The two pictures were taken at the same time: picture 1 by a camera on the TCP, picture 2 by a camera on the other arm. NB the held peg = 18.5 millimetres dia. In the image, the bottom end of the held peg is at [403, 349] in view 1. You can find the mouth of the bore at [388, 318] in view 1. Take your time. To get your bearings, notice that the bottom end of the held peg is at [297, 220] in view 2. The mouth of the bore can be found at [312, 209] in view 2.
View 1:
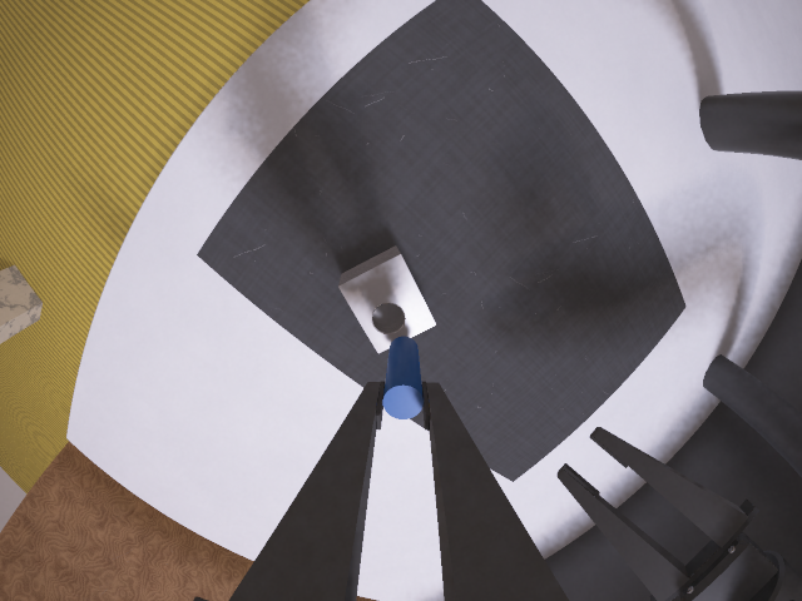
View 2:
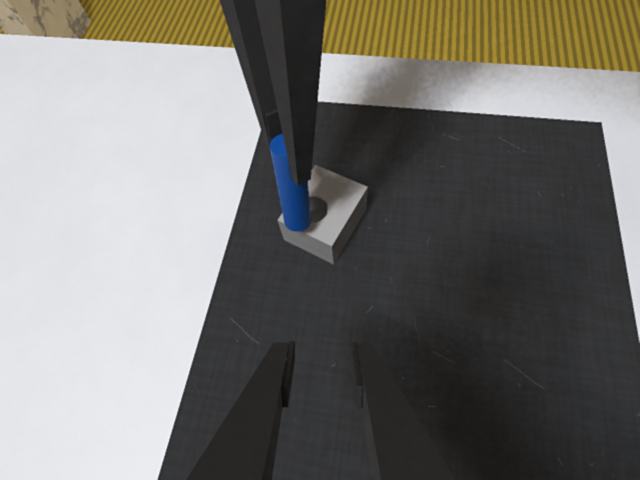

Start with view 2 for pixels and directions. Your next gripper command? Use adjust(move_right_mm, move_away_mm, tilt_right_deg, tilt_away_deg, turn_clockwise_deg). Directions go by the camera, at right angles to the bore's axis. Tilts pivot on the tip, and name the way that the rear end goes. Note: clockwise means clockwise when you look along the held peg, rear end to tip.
adjust(11.8, 14.4, -3, -9, 0)
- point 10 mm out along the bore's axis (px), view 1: [389, 324]
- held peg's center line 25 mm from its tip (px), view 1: [403, 365]
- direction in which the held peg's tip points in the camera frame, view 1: [0.01, -0.23, 0.97]
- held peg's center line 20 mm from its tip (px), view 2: [295, 200]
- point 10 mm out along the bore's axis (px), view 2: [311, 201]
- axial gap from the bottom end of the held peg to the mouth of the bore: 13 mm
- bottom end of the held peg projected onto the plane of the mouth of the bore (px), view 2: [300, 229]
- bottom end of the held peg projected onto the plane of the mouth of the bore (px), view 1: [401, 341]
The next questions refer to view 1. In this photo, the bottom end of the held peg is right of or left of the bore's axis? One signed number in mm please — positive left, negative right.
-5
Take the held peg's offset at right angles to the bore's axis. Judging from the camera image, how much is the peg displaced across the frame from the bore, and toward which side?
5 mm toward the right
